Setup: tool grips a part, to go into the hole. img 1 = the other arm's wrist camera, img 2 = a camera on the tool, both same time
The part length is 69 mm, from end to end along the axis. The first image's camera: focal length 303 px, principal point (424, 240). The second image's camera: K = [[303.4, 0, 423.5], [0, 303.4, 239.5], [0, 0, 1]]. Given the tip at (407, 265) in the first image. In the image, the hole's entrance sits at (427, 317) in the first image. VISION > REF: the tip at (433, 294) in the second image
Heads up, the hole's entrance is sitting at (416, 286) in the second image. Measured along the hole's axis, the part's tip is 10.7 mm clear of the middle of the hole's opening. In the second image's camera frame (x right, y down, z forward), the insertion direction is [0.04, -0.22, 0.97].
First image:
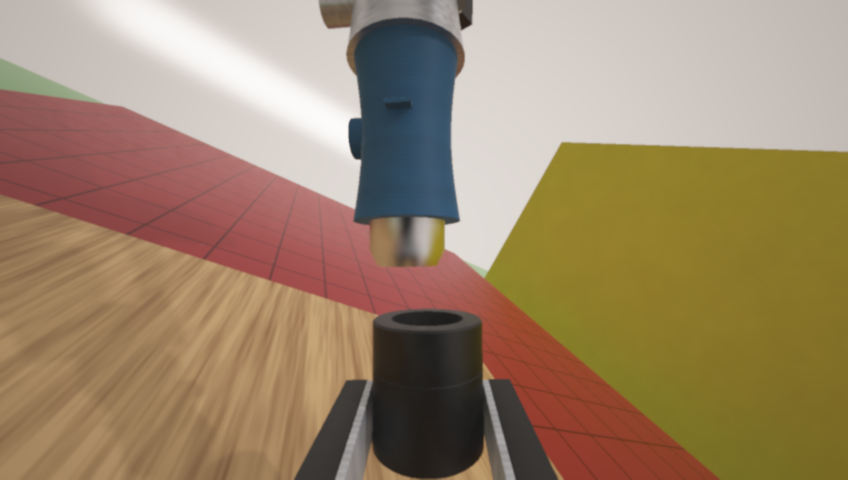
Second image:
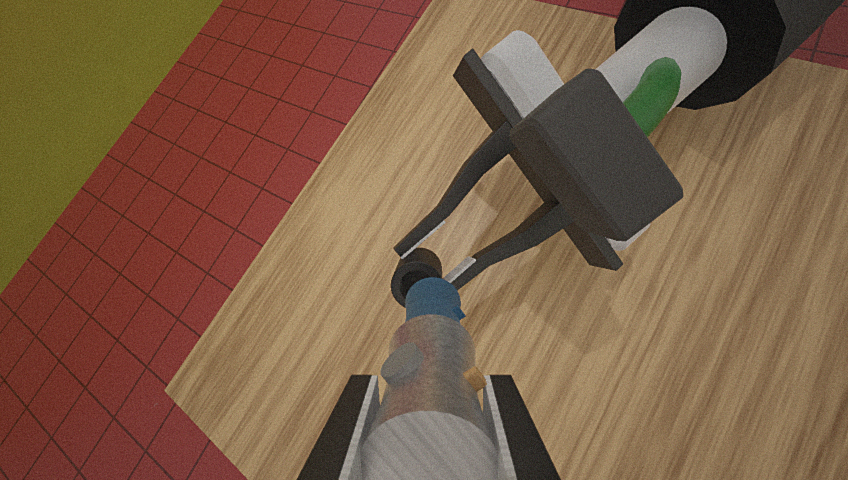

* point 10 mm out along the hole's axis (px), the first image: (426, 268)
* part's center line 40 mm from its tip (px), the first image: (406, 55)
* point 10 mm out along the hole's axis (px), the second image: (415, 296)
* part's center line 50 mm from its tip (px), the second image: (431, 385)
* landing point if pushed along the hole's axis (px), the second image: (433, 284)
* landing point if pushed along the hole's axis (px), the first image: (407, 324)

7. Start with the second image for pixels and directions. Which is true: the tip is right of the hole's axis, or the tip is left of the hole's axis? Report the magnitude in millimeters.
right, 6.8 mm

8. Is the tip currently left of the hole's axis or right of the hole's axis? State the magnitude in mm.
right, 6.8 mm

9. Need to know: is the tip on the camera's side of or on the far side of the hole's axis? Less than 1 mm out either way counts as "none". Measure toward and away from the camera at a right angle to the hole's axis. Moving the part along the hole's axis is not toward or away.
camera's side

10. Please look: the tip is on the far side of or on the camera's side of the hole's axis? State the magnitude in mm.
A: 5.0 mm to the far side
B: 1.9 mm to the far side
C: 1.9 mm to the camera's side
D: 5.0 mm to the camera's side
C

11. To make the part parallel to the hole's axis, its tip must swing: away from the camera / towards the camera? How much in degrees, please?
away, 0.2°
